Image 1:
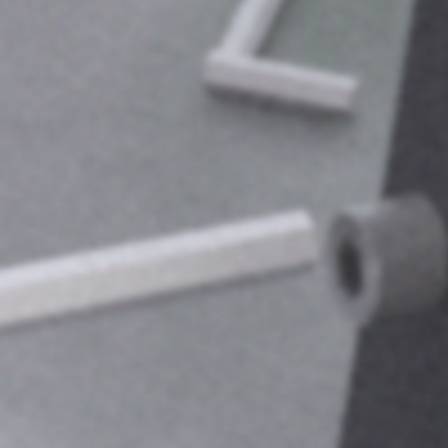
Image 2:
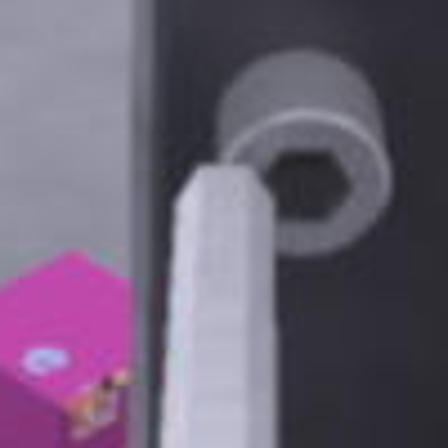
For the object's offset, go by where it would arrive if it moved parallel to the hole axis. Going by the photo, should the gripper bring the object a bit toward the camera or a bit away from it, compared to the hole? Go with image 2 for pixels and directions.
A bit away from the camera, 0.9 mm.

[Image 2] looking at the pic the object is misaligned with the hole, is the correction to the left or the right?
to the right

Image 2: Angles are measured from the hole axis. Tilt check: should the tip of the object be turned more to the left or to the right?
left

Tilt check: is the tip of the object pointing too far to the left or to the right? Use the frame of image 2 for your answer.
right

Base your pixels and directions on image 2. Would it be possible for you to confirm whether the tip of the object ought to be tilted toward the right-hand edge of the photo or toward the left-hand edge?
It ought to be tilted toward the left-hand edge.
